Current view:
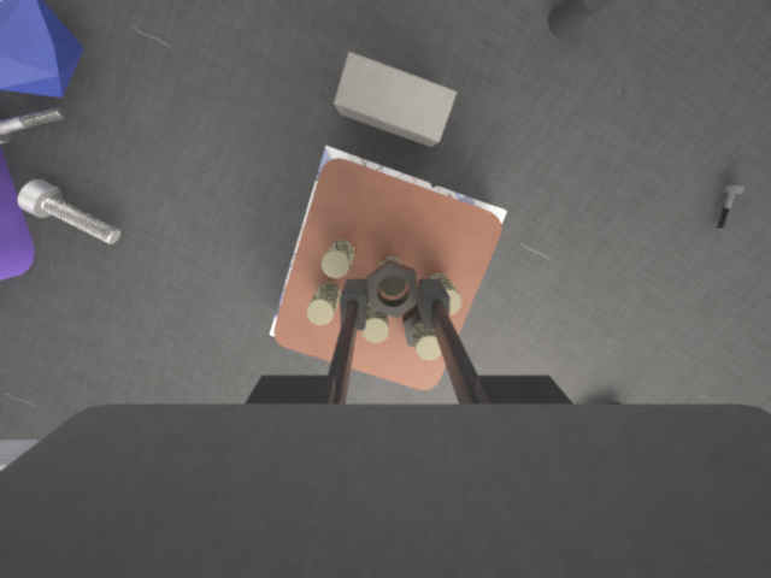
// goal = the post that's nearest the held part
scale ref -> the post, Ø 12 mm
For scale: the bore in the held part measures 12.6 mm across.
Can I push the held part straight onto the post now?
Yes. It's lined up and straight, so slide it straight on.

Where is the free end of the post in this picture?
[392, 283]

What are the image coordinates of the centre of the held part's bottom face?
[392, 285]

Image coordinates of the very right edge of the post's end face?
[406, 283]

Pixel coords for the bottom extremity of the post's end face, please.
[392, 297]

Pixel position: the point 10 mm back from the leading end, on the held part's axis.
[393, 291]

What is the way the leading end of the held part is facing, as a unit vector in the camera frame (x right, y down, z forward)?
[0.00, -0.25, 0.97]

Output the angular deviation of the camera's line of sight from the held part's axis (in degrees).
14 degrees

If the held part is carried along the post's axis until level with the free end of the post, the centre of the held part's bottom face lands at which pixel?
[392, 284]
